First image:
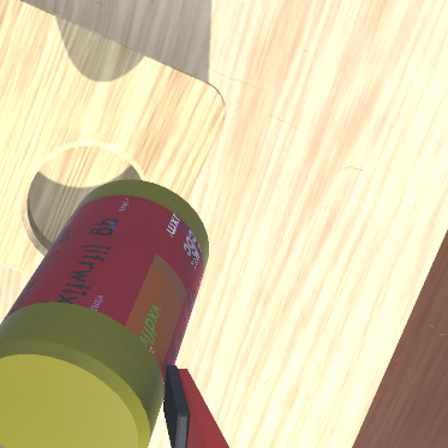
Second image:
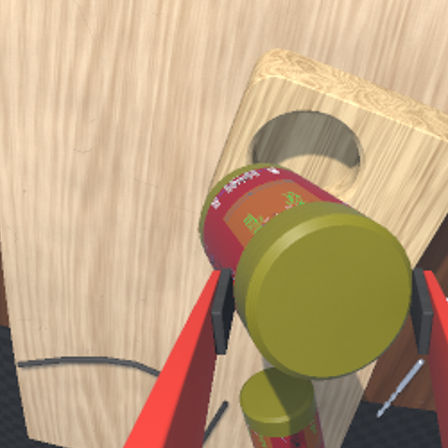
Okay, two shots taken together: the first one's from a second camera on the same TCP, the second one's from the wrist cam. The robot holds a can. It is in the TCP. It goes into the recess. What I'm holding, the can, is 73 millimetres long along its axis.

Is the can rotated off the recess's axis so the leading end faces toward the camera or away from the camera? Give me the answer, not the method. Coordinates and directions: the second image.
away
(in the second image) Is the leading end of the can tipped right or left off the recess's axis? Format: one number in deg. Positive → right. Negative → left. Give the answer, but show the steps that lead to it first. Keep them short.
Leading end at (259, 223)
50 mm back along its center line: (305, 271)
If it were straight, that would be at (244, 327)
The difference has a component of 55.5 px right
At about 3.8 px/mm, that's 55.5 / 3.8 = 14.6 mm
Its rear end leans asin(14.6 / 50) = 17° that way, so its leading end points left
Final answer: -17
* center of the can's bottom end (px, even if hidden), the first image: (139, 240)
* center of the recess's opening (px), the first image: (87, 208)
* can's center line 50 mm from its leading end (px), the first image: (86, 350)
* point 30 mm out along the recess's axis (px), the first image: (89, 229)
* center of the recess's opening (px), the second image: (305, 165)
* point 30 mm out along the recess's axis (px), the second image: (303, 206)
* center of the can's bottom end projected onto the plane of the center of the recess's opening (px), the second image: (268, 164)
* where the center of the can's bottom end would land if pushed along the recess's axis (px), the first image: (128, 209)
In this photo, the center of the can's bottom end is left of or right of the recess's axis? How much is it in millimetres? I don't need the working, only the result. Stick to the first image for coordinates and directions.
right, 14.3 mm
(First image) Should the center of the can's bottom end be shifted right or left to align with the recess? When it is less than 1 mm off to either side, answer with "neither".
left
